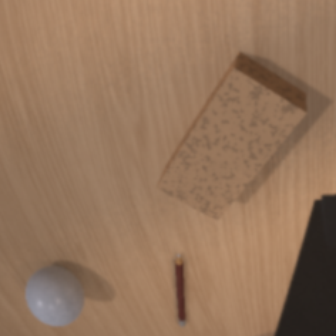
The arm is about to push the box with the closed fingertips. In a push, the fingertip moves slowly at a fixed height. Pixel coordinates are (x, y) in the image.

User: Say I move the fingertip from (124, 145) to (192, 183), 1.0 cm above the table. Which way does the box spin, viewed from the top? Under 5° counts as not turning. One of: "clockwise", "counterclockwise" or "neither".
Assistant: counterclockwise
